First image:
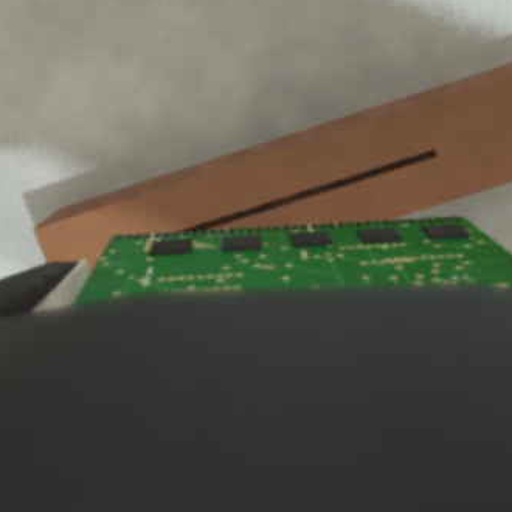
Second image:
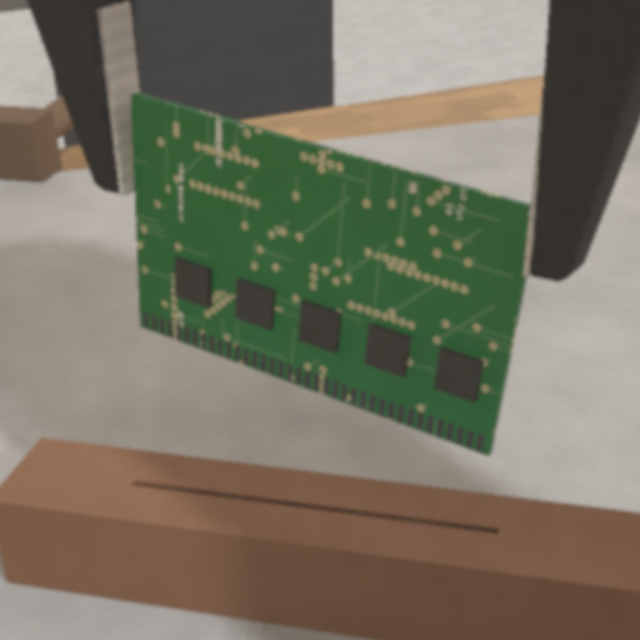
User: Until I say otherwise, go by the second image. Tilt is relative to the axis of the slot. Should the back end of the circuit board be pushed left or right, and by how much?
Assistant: Left, 5°

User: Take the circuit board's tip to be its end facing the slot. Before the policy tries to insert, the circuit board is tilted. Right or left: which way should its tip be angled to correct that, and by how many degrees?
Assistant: Right, 5 degrees

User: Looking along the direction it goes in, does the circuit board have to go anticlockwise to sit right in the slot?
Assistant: Yes

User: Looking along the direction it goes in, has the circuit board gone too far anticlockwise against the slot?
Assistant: No

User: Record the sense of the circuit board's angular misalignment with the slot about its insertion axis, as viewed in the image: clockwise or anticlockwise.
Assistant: clockwise

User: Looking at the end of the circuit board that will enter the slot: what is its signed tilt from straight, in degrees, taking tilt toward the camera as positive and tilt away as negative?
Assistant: -2°

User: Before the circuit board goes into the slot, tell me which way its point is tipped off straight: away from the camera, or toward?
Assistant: Away

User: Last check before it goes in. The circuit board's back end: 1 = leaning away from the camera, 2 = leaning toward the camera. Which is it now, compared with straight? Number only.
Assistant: 2
